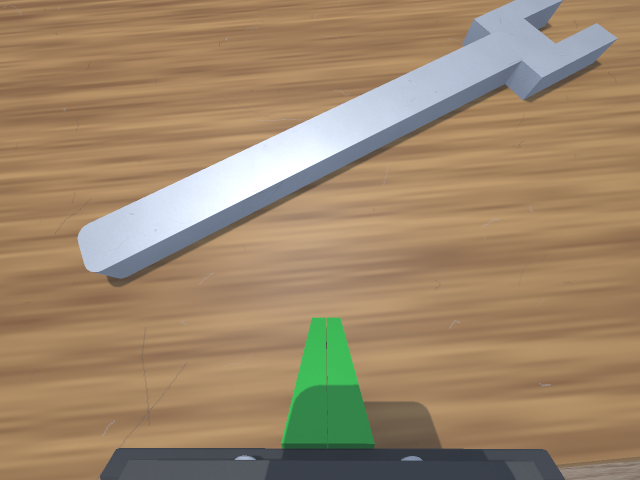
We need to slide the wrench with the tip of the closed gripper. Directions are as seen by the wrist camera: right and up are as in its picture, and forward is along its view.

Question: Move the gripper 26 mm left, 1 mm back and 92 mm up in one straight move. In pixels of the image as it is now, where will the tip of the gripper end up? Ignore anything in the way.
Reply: (261, 91)

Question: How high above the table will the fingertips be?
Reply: 40 mm

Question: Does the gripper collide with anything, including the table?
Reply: No.
